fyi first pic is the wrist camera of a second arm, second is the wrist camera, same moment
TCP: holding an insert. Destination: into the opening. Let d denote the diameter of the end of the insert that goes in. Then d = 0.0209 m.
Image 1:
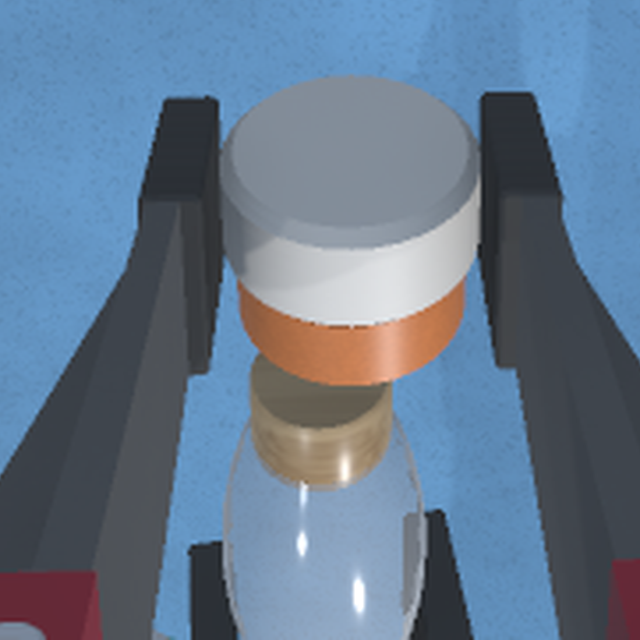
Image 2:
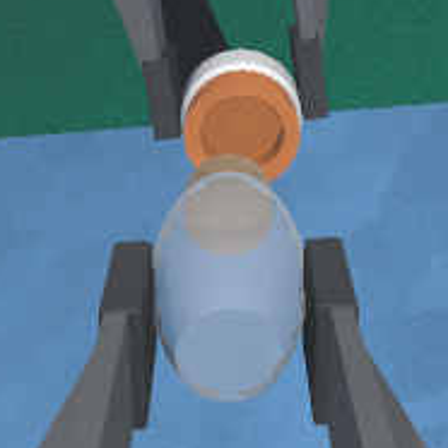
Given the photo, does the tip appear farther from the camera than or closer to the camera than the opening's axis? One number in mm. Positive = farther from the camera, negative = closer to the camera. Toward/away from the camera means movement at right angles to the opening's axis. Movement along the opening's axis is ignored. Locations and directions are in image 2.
6.0
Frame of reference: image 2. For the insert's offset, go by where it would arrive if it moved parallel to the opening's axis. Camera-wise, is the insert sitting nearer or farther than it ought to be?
farther
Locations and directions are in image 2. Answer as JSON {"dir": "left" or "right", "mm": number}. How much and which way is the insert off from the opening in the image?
{"dir": "left", "mm": 4.1}
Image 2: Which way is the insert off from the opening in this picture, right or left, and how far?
Left, 4.1 mm
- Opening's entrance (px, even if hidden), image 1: [351, 293]
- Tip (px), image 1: [320, 371]
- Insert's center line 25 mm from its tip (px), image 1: [323, 493]
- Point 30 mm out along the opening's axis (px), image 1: [353, 453]
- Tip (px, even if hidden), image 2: [228, 191]
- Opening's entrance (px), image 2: [242, 136]
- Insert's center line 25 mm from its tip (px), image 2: [228, 245]
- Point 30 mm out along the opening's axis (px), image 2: [245, 188]
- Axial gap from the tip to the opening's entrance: 19.9 mm
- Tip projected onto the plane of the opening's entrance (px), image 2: [227, 157]
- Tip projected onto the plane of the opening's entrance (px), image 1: [317, 264]
